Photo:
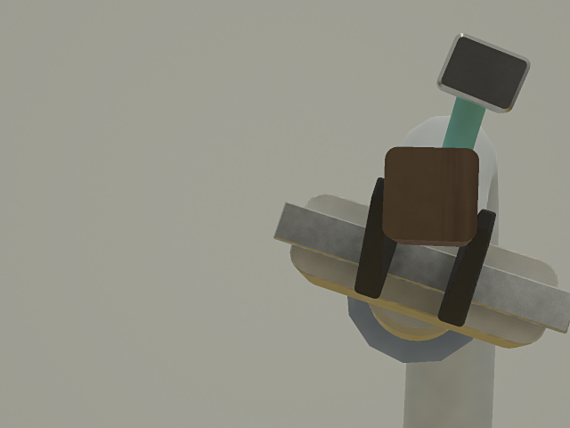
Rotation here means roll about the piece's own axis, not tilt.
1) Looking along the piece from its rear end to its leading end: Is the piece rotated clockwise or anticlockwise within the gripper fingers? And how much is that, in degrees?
Clockwise, 16 degrees
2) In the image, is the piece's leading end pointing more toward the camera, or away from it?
Toward
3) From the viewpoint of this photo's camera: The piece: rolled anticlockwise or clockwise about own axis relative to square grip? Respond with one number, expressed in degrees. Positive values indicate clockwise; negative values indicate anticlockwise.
-16
